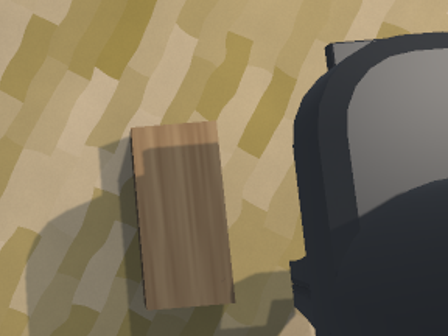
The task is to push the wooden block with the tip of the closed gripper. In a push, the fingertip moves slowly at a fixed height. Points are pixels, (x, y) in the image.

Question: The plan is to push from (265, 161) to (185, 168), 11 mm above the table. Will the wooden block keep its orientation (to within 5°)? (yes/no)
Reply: no
